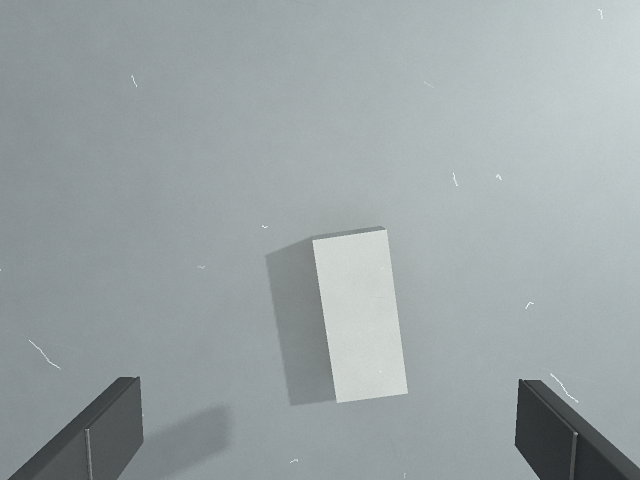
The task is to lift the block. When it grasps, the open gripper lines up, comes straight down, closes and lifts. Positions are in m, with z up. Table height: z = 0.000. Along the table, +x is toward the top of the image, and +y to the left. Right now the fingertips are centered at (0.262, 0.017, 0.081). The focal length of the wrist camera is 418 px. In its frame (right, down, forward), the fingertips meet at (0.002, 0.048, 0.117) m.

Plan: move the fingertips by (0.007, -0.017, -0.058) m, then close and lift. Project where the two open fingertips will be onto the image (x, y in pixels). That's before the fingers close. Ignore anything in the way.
(241, 320) and (493, 321)

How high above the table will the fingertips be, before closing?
0.023 m

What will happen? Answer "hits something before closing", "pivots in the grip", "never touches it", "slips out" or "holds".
never touches it

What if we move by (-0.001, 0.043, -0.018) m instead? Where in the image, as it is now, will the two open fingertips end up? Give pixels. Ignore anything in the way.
(35, 383) and (357, 385)

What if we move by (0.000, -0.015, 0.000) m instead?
(194, 409) and (569, 412)

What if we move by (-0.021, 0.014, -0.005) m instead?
(106, 467) and (456, 470)

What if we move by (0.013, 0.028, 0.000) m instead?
(40, 364) and (418, 367)
